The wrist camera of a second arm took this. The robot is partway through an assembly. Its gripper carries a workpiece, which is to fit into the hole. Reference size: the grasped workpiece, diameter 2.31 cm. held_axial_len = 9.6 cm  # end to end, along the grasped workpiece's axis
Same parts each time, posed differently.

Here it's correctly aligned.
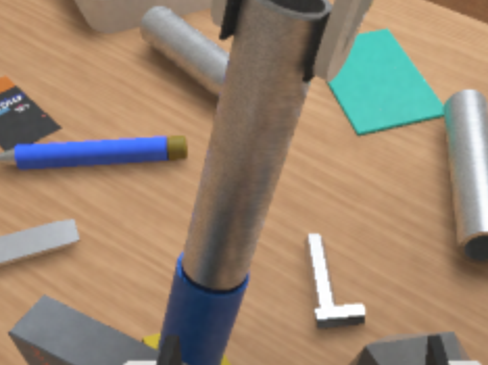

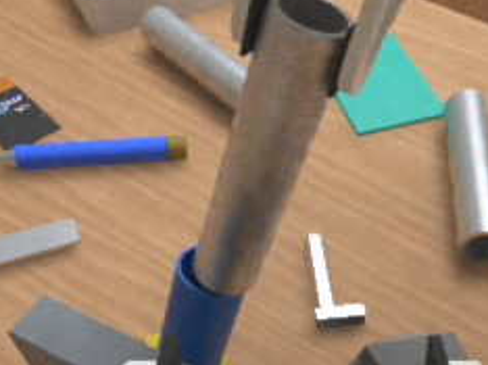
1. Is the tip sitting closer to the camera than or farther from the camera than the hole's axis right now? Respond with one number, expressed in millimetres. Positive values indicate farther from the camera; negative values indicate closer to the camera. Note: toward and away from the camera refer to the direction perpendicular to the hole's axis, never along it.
-1.1
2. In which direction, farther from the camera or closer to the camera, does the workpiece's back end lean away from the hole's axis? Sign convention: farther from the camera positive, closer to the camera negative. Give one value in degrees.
-2.8
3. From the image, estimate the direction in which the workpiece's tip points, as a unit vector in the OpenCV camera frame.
[-0.32, 0.64, 0.70]

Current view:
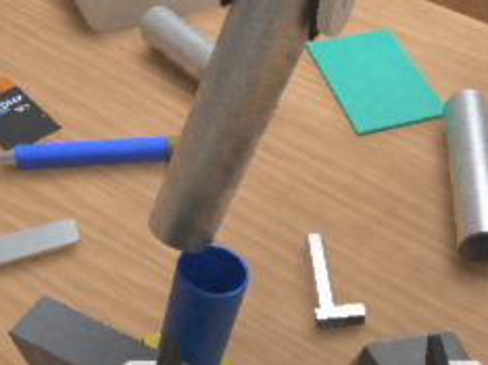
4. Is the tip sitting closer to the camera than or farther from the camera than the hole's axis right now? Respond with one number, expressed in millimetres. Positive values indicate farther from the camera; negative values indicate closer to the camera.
+6.2
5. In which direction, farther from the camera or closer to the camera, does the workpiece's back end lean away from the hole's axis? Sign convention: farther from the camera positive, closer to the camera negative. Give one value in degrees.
+4.5
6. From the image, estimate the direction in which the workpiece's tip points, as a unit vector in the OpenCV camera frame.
[-0.43, 0.70, 0.57]

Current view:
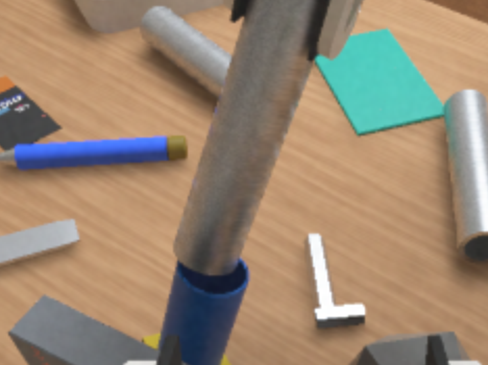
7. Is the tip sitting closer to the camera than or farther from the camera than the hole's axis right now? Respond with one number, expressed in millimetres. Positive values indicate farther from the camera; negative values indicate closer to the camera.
+3.7
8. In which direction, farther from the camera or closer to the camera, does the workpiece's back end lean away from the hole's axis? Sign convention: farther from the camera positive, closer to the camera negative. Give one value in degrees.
+9.7
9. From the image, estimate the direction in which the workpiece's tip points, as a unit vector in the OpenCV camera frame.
[-0.36, 0.77, 0.52]
